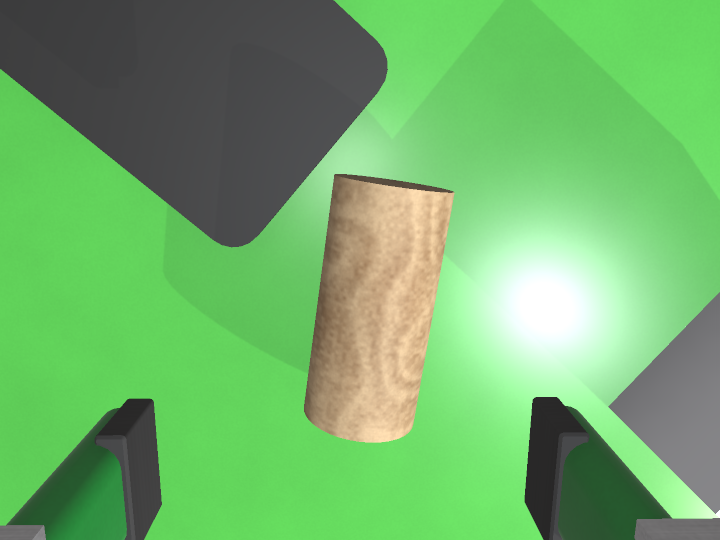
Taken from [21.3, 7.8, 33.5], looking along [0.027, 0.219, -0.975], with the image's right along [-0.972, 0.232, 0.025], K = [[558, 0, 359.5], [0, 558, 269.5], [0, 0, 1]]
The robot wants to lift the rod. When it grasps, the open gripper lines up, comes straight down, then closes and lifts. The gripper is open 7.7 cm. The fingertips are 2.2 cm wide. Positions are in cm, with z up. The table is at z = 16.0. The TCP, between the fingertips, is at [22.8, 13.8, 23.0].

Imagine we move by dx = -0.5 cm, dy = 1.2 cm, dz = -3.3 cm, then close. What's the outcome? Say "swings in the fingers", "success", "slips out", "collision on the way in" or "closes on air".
closes on air
